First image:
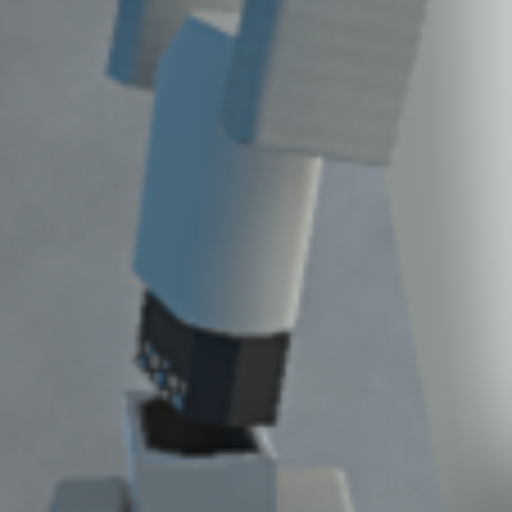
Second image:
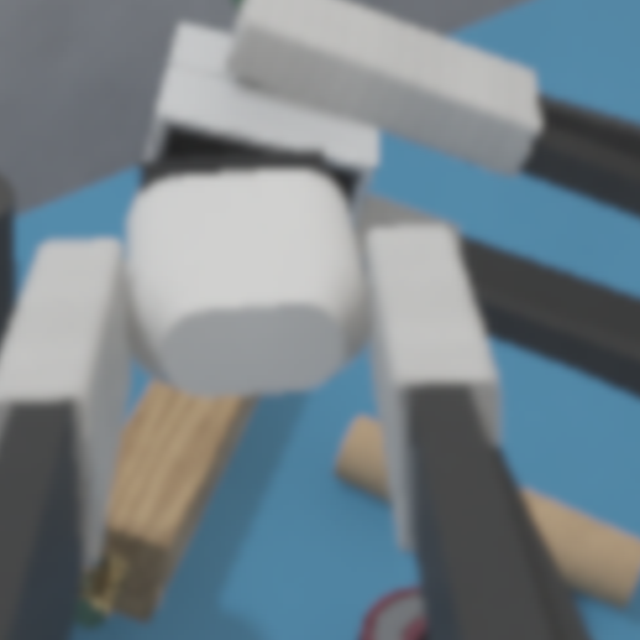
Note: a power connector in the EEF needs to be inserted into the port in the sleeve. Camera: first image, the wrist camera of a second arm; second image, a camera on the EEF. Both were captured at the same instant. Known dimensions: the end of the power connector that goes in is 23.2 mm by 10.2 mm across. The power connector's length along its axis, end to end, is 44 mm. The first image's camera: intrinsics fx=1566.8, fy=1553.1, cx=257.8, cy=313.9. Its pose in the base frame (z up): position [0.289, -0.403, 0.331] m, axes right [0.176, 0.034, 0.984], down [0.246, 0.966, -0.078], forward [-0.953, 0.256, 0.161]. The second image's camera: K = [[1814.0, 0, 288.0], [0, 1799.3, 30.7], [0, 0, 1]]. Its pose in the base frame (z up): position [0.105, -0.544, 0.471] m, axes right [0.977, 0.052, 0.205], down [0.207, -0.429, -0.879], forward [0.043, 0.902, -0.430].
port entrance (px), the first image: [193, 421]
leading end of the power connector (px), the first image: [197, 389]
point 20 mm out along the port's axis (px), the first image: [186, 257]
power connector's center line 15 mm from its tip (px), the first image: [214, 271]
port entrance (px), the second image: [253, 188]
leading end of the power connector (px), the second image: [233, 191]
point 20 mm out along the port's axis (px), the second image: [241, 273]
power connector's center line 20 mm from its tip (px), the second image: [241, 255]
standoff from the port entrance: 3.1 mm
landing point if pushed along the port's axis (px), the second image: [235, 178]
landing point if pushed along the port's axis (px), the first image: [198, 414]
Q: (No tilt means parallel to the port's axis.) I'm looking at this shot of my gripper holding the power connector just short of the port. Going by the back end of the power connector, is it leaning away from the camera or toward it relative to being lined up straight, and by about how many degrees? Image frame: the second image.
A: Toward the camera, 9°
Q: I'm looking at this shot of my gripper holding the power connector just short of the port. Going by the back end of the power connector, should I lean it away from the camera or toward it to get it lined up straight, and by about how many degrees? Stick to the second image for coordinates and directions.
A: Away from the camera, 9°
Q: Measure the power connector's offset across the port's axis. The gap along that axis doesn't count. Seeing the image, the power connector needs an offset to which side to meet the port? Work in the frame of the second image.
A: The right
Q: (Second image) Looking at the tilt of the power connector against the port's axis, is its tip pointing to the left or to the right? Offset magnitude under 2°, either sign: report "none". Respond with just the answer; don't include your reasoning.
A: left
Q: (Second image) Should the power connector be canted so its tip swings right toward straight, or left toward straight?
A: Right
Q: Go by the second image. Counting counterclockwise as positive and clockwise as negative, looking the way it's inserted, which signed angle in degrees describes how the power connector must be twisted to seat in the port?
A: -17°
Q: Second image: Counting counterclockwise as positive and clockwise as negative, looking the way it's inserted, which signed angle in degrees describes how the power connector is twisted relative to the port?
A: 17°
